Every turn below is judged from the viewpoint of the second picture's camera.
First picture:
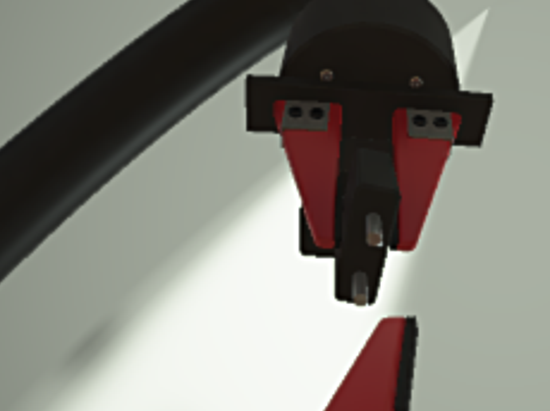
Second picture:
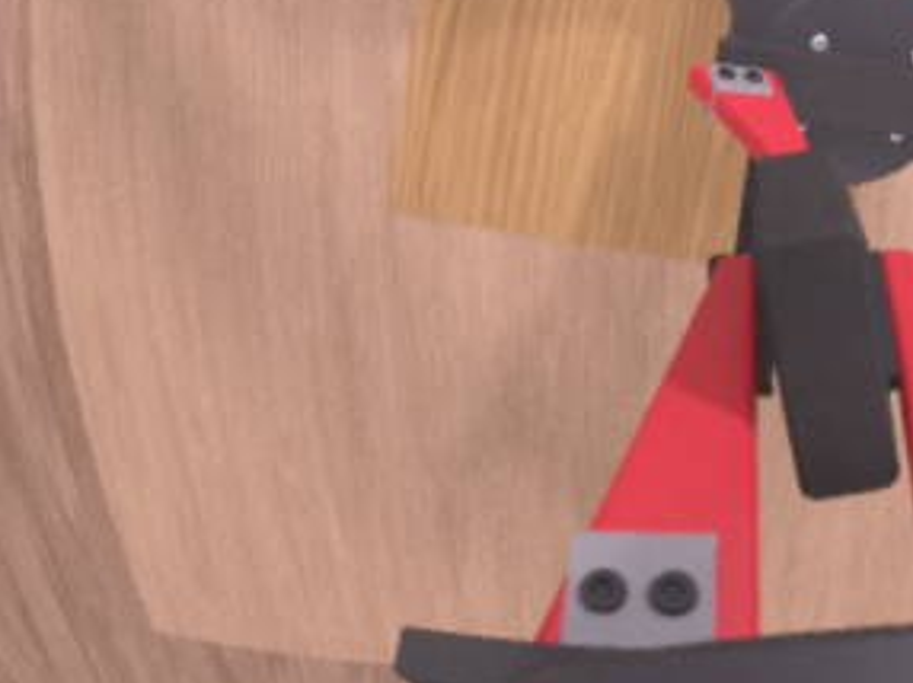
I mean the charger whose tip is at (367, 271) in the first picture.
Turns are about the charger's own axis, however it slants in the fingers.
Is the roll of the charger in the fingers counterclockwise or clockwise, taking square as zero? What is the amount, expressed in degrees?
counterclockwise, 8°
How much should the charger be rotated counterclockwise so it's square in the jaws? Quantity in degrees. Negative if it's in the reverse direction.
-8
